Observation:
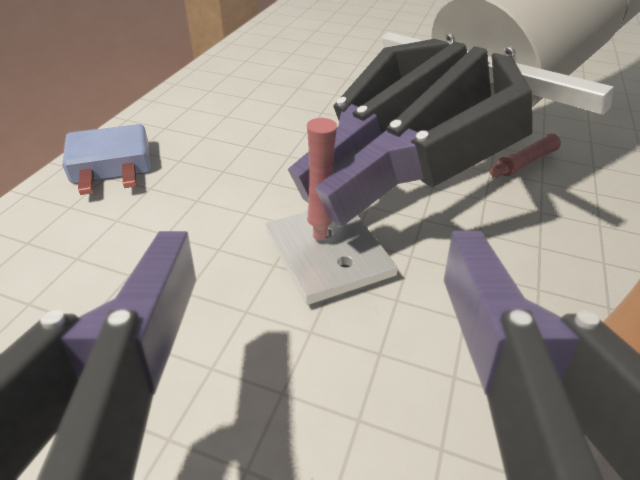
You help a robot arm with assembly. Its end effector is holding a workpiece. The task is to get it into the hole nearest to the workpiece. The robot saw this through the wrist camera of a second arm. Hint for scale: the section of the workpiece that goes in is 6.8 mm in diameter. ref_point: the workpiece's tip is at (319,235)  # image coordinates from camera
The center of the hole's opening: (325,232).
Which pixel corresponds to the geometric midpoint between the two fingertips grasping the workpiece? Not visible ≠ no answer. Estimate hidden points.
(314,197)
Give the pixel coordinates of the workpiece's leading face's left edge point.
(312,235)
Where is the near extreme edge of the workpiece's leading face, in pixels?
(319,240)
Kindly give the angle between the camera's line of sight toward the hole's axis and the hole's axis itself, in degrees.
48
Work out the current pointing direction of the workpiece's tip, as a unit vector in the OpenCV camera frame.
[-0.01, 0.74, 0.68]
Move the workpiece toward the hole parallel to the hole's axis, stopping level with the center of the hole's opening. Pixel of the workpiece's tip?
(319,240)
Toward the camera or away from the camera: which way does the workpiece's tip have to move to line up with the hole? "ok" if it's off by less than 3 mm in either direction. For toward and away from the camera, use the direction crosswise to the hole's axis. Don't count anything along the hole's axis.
Away
